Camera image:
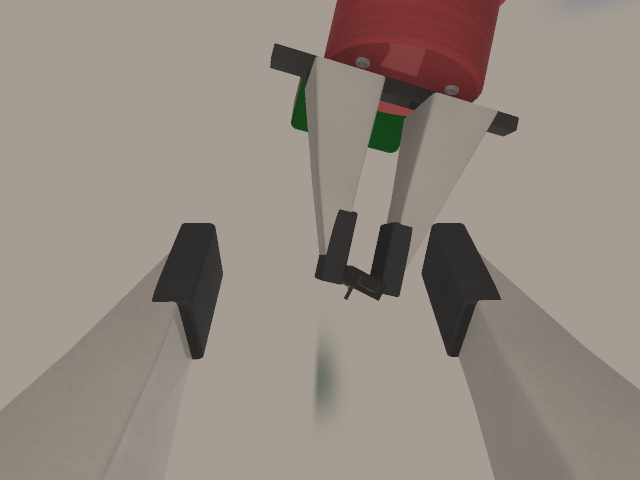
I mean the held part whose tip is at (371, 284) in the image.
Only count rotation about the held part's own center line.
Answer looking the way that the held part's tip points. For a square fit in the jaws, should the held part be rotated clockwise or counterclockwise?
clockwise
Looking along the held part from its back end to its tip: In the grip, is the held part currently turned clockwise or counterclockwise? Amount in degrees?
counterclockwise, 15°
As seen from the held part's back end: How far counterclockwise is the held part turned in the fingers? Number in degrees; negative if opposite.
15
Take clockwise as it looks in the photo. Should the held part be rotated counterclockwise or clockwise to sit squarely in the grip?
counterclockwise
